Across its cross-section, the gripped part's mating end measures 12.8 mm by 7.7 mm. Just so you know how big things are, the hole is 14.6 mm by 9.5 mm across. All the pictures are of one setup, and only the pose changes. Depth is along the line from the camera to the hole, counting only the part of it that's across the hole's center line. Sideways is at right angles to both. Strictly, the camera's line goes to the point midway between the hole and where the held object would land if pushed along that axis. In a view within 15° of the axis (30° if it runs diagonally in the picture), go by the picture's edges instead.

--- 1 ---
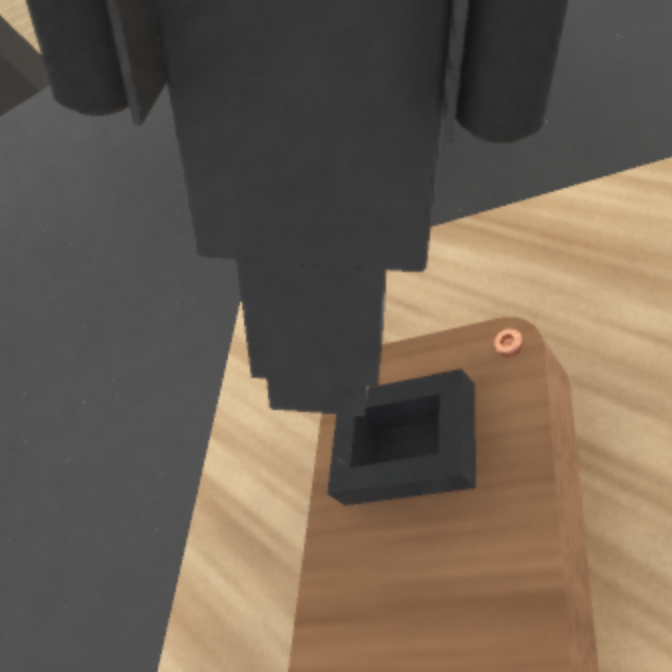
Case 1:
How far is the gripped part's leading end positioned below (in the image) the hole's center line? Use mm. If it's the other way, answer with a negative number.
3
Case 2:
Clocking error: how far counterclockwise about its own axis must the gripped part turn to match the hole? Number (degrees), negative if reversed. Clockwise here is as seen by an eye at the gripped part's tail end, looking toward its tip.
-2
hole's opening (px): (394, 430)

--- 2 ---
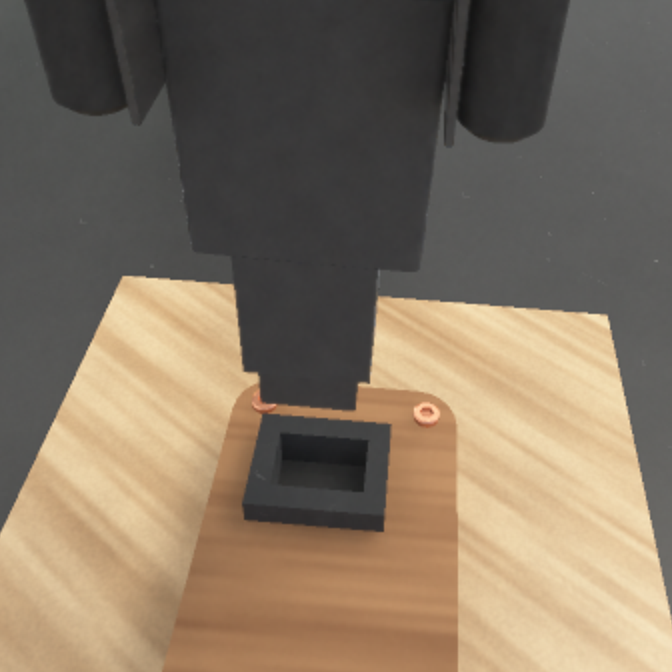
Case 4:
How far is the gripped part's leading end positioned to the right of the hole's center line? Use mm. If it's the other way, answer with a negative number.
-1
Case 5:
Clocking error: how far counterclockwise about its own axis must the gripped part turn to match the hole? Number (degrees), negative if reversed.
0
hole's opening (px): (320, 461)

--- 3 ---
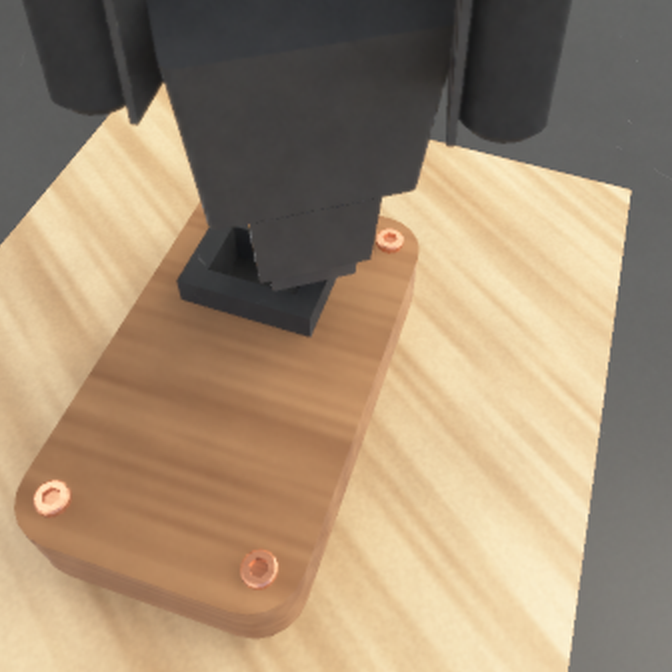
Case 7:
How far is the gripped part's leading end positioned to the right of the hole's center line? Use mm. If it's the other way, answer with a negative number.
7
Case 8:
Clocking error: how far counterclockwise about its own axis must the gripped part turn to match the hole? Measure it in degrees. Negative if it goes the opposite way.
-33
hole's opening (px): (263, 259)

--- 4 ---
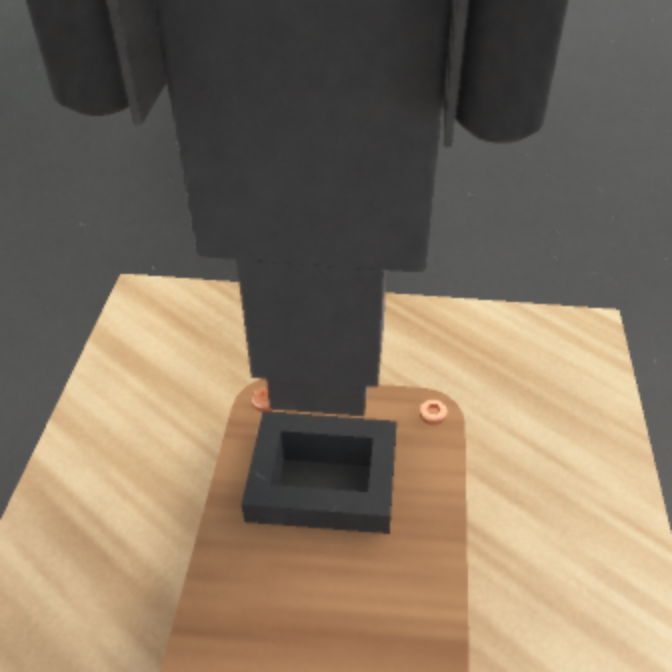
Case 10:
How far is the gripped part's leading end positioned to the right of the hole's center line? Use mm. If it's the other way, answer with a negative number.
0
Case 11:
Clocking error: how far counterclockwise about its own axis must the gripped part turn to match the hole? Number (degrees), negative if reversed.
0
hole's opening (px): (323, 460)

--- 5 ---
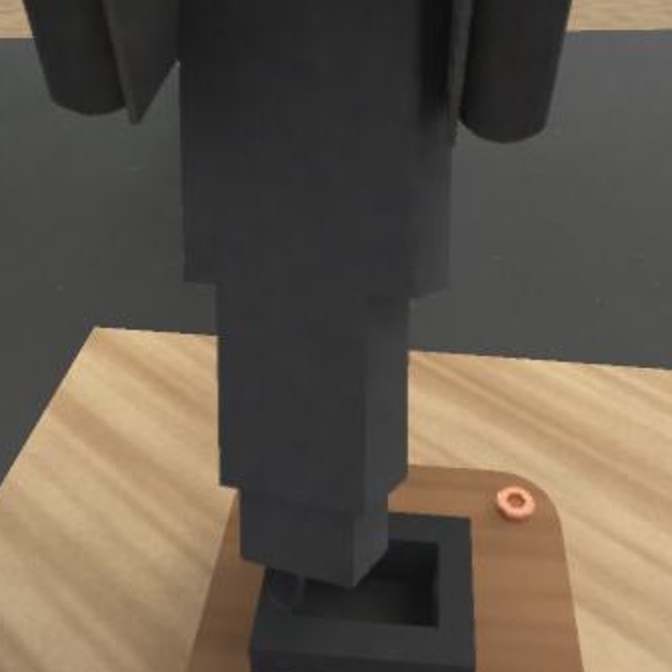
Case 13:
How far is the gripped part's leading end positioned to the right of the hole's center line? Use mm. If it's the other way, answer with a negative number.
-6
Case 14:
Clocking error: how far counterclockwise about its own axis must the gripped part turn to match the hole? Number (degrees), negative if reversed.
22
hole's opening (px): (368, 577)

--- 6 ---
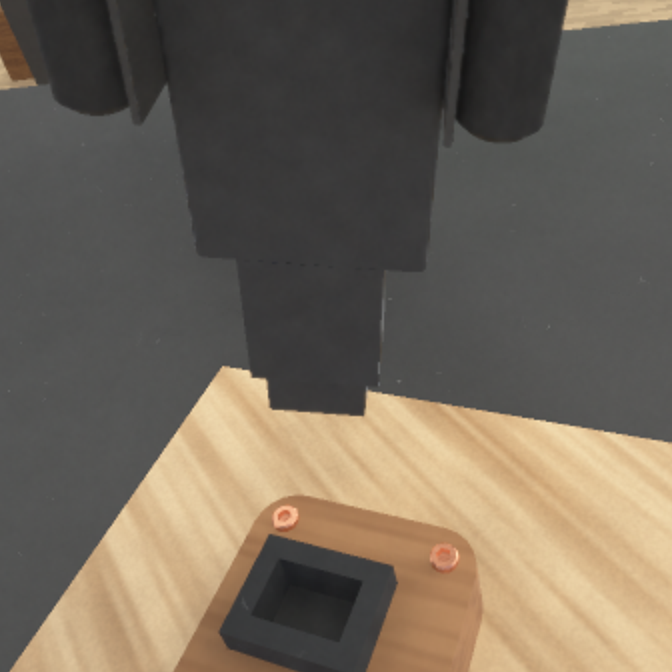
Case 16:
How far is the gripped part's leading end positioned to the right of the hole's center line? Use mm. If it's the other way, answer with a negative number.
11
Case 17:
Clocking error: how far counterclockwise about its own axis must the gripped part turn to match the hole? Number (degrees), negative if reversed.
-16
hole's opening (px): (307, 598)

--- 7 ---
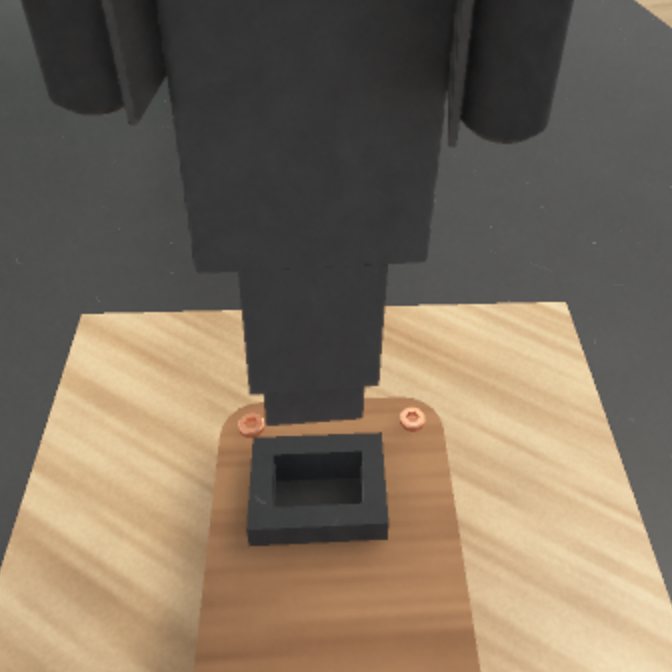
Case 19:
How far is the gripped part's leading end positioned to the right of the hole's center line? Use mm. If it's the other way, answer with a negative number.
0
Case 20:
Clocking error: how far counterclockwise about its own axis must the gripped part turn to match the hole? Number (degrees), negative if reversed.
-4
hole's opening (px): (317, 478)

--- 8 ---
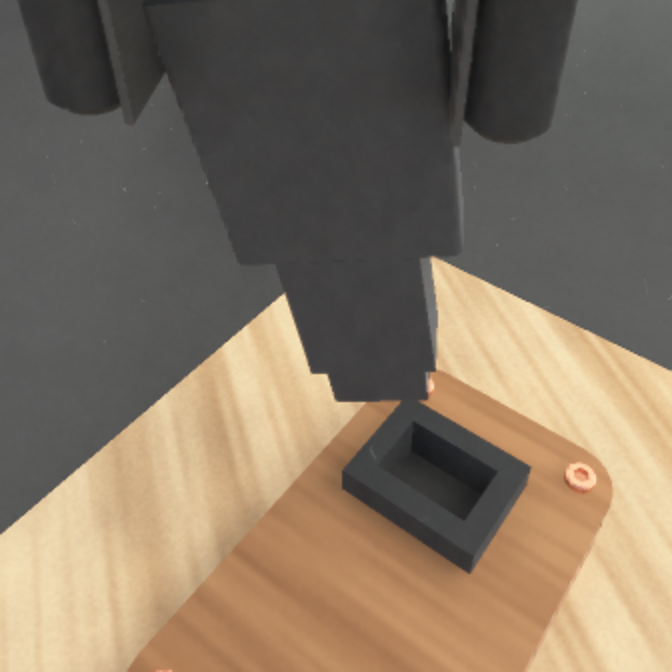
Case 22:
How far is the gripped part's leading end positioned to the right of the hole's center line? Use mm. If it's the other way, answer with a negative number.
-9
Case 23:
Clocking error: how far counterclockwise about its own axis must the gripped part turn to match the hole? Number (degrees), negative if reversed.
-31
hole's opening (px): (437, 468)
